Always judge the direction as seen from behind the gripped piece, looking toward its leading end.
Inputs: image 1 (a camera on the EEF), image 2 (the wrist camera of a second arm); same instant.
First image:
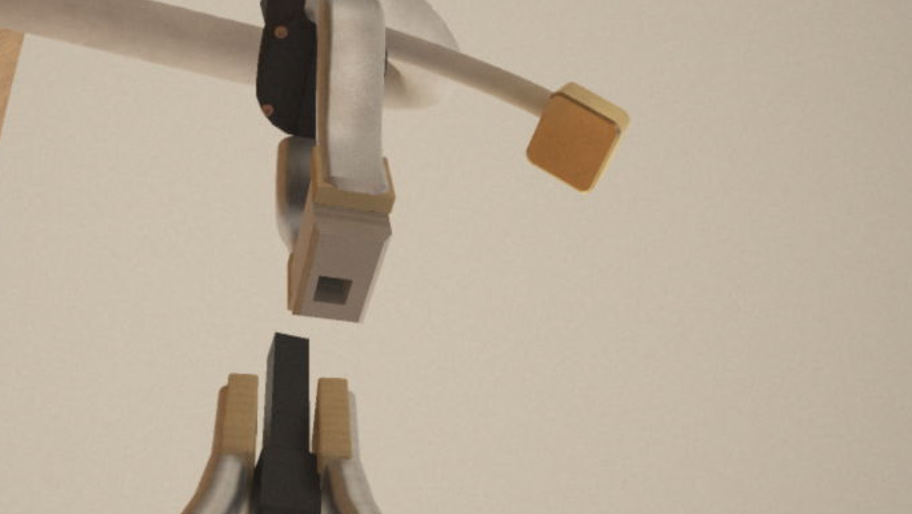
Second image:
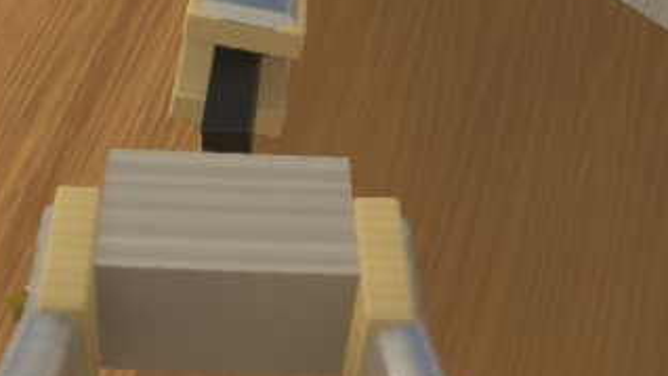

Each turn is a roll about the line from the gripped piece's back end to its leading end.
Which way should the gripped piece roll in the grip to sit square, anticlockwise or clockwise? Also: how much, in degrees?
Anticlockwise, 11.6°
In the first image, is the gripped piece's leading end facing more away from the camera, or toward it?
Away
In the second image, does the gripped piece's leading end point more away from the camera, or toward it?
Toward
